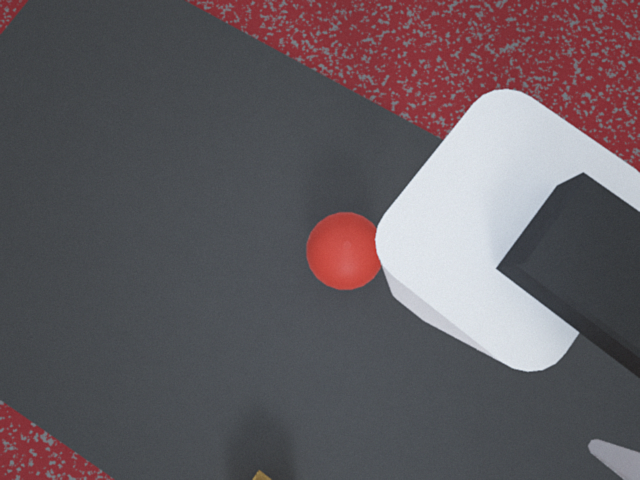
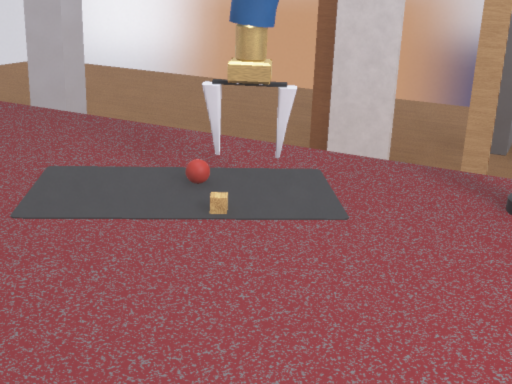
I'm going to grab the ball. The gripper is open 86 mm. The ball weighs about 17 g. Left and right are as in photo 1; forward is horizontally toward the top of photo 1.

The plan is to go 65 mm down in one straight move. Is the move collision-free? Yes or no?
No
